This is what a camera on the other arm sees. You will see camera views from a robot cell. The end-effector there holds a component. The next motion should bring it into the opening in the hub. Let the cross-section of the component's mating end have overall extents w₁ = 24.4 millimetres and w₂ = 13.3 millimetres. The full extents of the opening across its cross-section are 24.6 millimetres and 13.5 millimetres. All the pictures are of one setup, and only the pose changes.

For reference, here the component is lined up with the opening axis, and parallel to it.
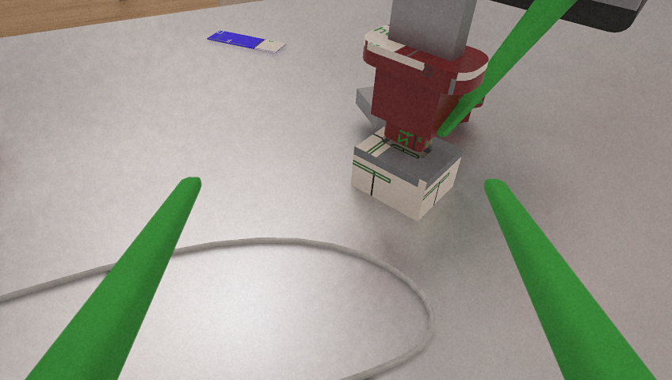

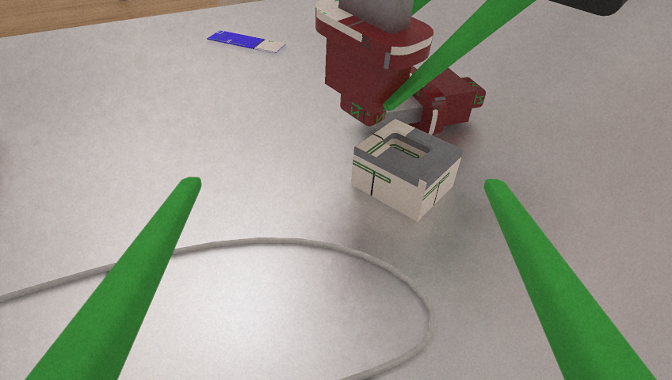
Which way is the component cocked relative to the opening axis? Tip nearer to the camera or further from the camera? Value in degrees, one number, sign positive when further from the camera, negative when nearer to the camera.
4

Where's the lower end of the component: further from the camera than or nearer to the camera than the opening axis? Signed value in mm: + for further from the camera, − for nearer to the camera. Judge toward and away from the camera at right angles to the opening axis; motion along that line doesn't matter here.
4.3

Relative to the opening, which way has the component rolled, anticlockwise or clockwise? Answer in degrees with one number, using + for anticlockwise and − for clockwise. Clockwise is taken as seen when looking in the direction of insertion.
-8

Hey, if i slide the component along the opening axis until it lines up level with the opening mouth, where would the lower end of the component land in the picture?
(360, 133)

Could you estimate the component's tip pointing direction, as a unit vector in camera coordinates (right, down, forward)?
[-0.05, 0.71, 0.70]

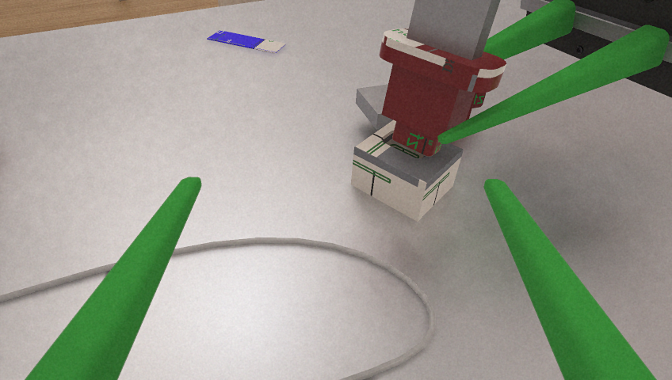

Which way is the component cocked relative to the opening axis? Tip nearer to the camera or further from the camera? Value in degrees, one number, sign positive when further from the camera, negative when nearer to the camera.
-8

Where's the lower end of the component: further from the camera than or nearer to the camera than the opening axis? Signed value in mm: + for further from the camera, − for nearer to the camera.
-4.1

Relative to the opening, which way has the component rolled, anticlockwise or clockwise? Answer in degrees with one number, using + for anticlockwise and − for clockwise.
0

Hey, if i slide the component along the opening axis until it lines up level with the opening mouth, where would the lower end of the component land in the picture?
(414, 149)

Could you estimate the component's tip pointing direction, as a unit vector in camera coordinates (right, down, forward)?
[-0.15, 0.82, 0.55]

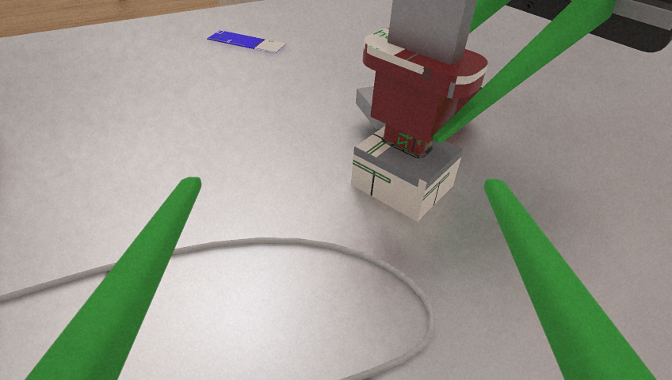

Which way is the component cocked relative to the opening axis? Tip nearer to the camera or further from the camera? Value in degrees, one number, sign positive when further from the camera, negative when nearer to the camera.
0

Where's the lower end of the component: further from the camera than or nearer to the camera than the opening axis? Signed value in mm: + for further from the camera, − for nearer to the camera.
-0.1

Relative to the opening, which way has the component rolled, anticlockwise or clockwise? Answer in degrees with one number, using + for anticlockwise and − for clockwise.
0

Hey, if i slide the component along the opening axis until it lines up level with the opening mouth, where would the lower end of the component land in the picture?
(406, 143)

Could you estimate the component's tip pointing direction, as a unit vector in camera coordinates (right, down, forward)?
[-0.05, 0.75, 0.66]

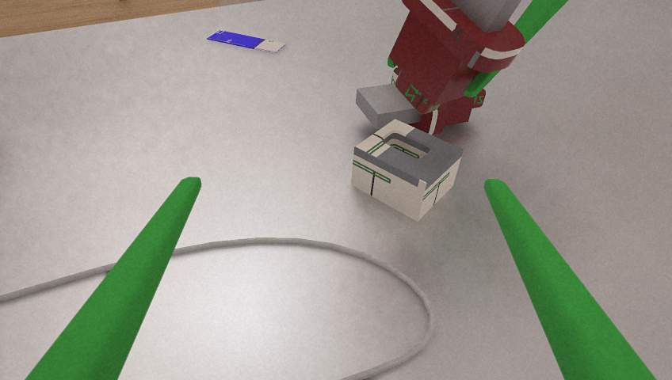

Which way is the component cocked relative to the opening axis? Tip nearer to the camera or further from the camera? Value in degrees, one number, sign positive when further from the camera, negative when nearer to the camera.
9

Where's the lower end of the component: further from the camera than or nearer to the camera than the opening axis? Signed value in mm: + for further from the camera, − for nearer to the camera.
6.0

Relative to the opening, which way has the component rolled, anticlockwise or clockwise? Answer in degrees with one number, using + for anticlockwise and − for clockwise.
-14

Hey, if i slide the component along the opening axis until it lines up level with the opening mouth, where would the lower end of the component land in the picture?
(407, 137)

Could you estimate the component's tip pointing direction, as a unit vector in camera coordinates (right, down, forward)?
[-0.28, 0.57, 0.77]

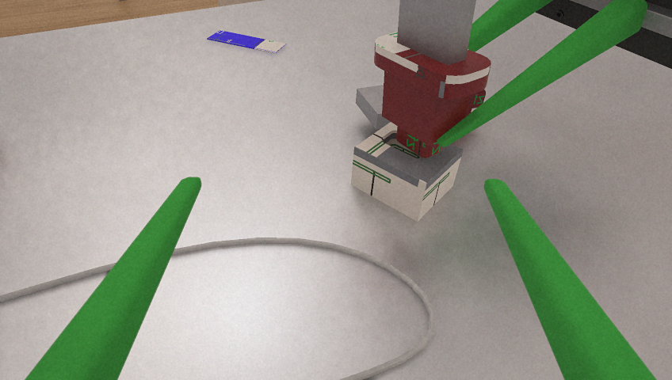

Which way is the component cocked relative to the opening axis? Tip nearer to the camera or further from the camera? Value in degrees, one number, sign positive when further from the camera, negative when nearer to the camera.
-2

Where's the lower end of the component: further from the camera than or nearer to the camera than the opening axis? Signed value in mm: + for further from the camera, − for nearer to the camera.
-1.6

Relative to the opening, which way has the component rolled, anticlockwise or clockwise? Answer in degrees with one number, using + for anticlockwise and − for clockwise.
-17

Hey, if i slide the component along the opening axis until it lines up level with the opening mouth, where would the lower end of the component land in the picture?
(417, 147)

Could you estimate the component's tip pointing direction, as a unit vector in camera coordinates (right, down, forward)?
[0.01, 0.79, 0.62]

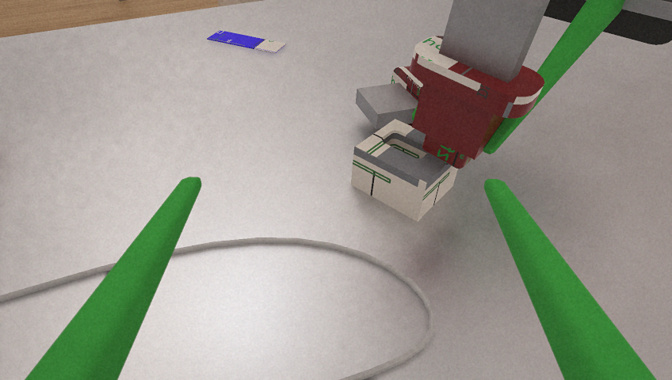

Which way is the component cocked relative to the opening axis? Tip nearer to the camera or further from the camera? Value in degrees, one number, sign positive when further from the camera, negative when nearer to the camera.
2

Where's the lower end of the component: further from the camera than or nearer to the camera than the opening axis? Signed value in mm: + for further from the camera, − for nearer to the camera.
-3.8

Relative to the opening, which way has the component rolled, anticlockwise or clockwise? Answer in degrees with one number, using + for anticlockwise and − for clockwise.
0

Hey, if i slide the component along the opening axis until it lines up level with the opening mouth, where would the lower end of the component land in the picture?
(445, 155)

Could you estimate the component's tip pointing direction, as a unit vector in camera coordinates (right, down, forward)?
[-0.10, 0.72, 0.69]

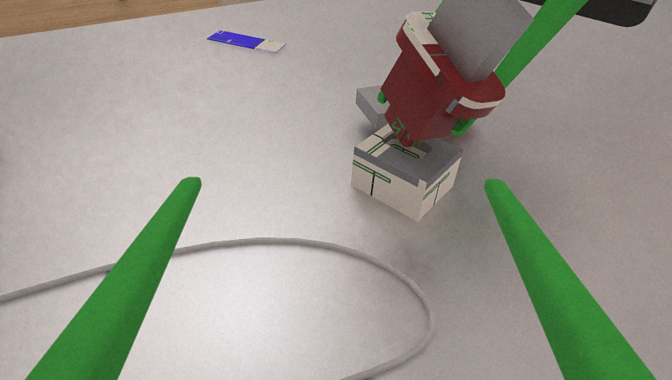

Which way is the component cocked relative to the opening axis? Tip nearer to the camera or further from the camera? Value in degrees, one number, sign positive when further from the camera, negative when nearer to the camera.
10

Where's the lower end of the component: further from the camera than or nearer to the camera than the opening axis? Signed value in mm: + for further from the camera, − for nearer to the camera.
1.9

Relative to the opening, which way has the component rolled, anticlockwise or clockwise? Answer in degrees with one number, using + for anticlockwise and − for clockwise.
-21

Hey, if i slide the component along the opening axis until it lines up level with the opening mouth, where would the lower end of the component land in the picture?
(400, 140)

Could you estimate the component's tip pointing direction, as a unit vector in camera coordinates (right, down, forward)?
[-0.34, 0.54, 0.77]
